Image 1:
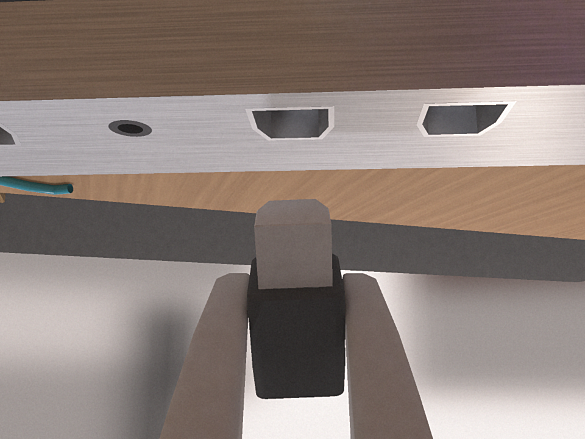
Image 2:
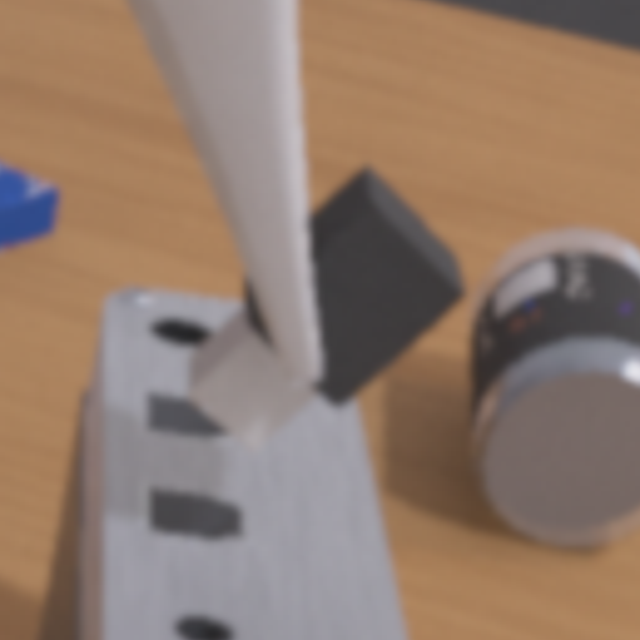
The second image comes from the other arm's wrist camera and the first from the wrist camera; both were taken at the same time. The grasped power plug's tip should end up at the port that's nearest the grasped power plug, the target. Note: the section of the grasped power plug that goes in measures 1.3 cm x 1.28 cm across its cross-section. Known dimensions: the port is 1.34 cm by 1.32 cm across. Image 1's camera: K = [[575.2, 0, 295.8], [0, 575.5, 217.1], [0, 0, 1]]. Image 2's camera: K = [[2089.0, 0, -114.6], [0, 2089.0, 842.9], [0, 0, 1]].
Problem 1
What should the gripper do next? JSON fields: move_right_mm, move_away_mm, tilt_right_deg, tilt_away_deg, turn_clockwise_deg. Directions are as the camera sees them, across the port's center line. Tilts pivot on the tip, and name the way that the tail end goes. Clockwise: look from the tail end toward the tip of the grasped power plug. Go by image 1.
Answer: {"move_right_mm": 0.0, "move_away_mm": 0.0, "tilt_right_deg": -2, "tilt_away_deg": -35, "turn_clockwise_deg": -4}

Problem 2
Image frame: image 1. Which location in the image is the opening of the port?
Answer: (292, 124)

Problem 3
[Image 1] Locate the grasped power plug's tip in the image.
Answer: (292, 210)

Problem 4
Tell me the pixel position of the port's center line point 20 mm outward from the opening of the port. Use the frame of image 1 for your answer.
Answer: (292, 229)

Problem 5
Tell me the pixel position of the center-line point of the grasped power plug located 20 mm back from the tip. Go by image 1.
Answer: (296, 309)

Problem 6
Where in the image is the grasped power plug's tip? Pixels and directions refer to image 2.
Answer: (220, 407)

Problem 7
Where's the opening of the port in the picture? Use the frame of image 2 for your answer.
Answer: (196, 515)

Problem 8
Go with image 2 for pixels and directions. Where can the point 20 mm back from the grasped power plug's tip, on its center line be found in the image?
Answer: (333, 303)

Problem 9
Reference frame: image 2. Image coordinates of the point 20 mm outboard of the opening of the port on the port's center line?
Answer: (225, 384)

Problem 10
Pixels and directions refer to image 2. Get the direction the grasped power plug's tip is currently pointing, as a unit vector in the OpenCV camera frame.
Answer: [-0.65, 0.57, 0.50]

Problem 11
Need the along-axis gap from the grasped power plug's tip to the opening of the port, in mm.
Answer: 16.6

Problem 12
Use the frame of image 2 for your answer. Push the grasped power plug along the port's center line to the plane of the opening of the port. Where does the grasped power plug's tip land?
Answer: (196, 515)

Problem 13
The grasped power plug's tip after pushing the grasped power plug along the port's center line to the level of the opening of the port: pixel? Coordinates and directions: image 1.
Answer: (292, 124)
